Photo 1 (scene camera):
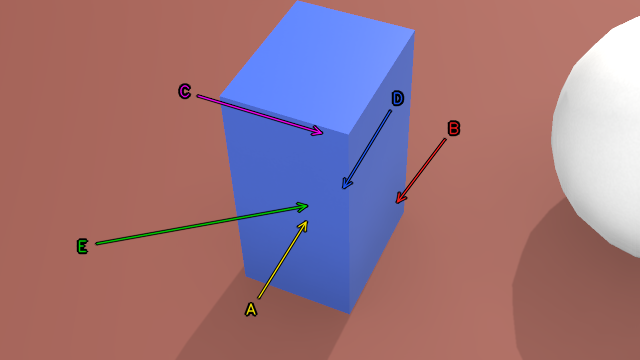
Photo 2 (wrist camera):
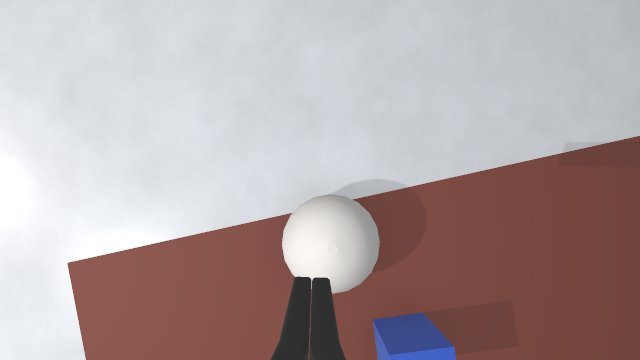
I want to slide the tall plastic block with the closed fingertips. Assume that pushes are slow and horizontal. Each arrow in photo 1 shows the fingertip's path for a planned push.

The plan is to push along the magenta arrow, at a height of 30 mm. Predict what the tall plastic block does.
It slides, and turns clockwise by about 25° (seen from above).

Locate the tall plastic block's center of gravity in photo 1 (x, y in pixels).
(324, 162)
